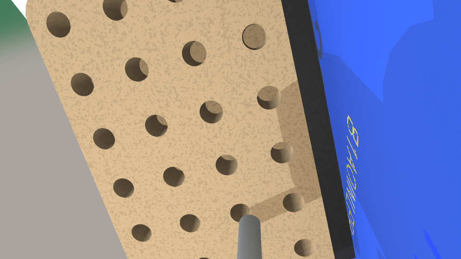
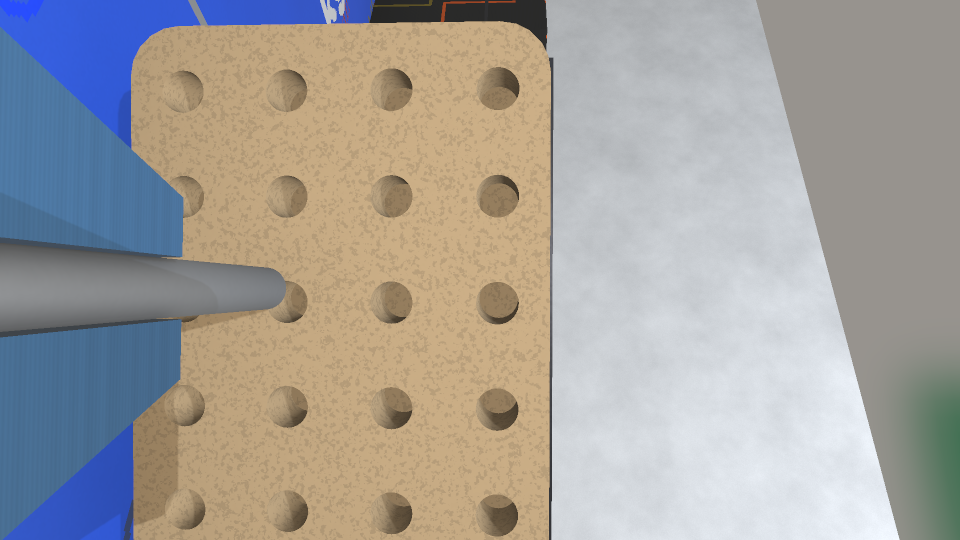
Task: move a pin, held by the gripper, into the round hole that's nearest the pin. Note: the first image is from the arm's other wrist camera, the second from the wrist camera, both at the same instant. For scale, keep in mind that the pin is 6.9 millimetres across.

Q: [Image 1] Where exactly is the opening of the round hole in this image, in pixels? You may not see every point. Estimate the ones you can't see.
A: [240, 213]
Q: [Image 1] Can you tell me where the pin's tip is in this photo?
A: [249, 223]
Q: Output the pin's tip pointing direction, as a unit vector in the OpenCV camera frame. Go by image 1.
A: [0.06, -0.34, 0.94]
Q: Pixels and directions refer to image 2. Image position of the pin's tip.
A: [265, 288]
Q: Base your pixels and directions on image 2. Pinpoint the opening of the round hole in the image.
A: [286, 302]
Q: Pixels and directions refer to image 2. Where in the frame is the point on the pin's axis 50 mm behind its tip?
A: [57, 287]
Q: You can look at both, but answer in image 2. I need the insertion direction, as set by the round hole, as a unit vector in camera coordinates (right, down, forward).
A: [0.05, -0.02, 1.00]
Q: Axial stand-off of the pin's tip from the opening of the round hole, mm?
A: 3.3 mm
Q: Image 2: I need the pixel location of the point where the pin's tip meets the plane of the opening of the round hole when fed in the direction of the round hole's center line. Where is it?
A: [272, 287]
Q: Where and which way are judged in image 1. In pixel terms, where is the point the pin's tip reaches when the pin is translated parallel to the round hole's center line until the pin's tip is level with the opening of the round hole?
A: [249, 218]
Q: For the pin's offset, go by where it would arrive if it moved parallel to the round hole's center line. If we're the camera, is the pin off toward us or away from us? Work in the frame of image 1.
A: away from us
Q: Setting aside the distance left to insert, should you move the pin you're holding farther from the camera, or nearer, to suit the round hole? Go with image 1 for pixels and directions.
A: Nearer
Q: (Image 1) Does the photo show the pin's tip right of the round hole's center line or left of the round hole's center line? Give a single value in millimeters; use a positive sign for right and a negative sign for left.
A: +3.0
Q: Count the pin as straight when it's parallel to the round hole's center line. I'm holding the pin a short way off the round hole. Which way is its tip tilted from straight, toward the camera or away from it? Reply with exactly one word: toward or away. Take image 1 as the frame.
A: toward
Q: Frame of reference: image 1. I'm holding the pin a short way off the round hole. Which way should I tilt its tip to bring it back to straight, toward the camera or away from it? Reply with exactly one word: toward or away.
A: away
